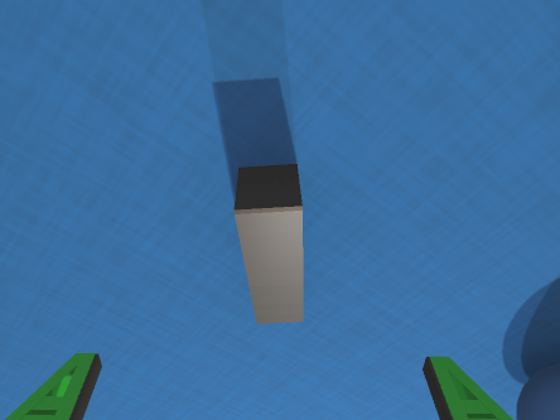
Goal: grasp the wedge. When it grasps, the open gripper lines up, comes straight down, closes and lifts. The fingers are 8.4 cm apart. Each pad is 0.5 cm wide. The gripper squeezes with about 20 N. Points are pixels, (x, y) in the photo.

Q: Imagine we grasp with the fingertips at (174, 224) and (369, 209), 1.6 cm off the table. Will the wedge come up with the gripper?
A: Yes.
